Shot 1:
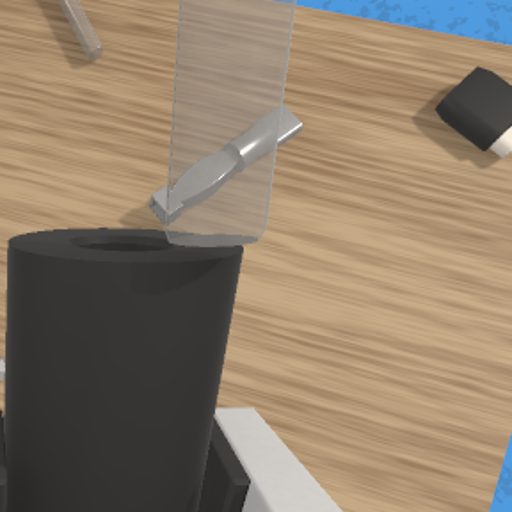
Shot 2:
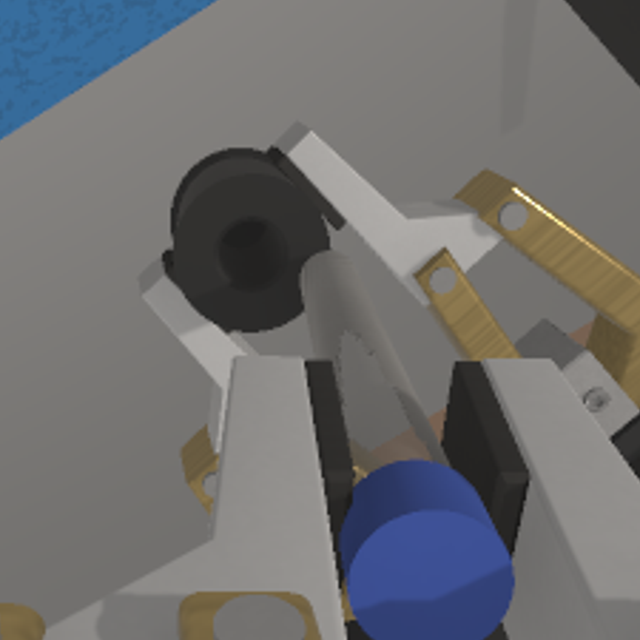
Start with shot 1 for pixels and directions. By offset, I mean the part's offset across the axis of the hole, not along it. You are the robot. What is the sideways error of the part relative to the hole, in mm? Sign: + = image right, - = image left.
+8.2 mm
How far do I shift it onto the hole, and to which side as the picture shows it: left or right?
8.2 mm to the left
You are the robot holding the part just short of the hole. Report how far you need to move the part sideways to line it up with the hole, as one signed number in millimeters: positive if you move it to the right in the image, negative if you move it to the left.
-8.2 mm
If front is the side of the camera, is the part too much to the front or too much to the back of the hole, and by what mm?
Too much to the front, 8.2 mm.
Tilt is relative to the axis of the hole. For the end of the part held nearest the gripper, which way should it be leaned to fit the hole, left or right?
right
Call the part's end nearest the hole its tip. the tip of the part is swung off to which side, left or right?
right
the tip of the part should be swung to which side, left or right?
left
